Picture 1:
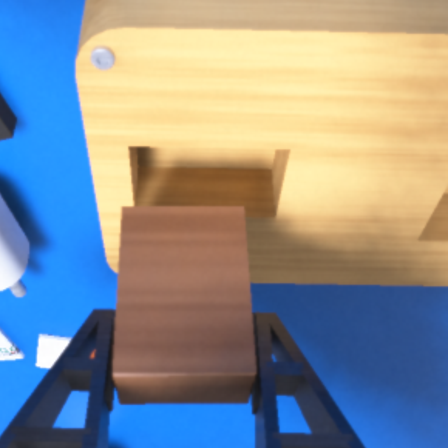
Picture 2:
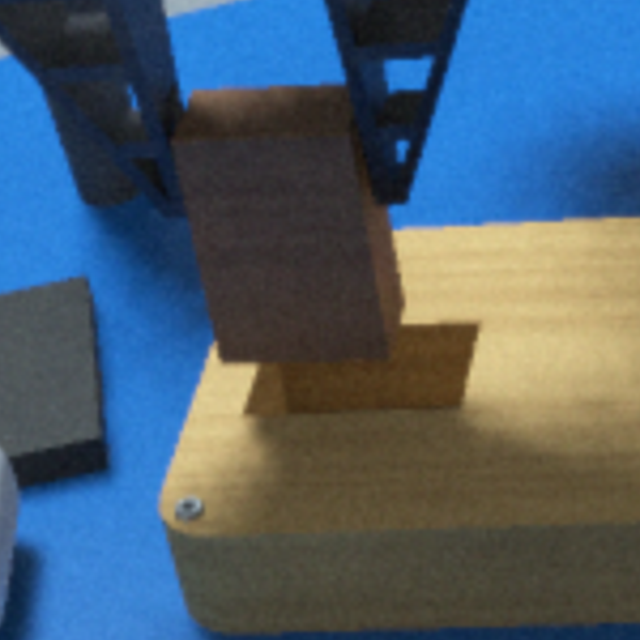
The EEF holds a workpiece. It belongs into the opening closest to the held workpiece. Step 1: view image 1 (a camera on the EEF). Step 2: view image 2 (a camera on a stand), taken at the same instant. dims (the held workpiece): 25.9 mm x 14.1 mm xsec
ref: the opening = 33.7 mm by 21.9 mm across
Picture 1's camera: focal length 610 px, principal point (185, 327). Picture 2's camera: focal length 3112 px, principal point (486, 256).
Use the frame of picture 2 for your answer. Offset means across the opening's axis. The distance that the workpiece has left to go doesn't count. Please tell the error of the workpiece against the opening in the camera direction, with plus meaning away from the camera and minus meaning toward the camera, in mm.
-2 mm
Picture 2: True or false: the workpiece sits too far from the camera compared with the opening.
False
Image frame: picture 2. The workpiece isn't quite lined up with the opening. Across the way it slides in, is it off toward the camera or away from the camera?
toward
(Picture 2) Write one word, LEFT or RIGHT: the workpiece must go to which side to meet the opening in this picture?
RIGHT
